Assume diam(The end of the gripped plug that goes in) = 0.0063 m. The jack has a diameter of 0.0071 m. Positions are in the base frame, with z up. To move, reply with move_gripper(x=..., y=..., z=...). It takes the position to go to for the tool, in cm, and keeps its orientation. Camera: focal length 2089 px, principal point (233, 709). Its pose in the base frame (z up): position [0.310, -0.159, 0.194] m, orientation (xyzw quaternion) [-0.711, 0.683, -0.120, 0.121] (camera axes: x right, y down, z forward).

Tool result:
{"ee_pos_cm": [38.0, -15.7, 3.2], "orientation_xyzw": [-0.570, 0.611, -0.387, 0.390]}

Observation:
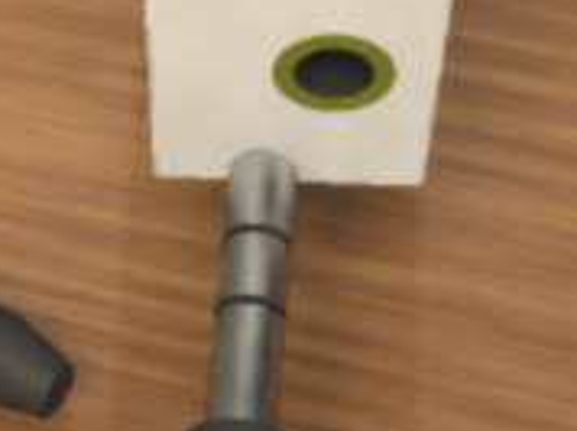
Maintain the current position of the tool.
move_gripper(x=38.0, y=-15.7, z=3.2)
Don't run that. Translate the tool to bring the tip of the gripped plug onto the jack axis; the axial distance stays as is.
move_gripper(x=38.0, y=-16.3, z=4.4)
